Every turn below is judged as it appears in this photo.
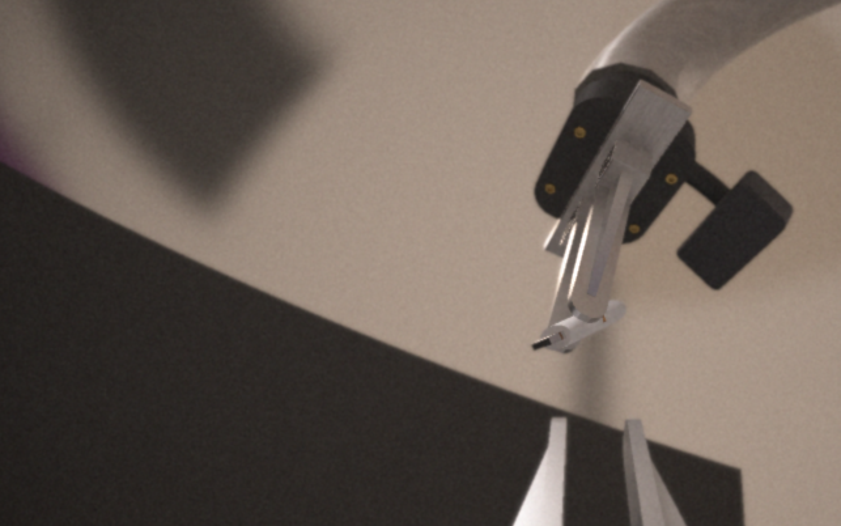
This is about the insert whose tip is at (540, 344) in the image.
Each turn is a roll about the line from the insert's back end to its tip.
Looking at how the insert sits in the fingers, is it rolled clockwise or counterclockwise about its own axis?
Clockwise
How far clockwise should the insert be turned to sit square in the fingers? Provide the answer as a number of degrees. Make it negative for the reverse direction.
-19
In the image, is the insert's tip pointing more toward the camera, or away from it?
Toward
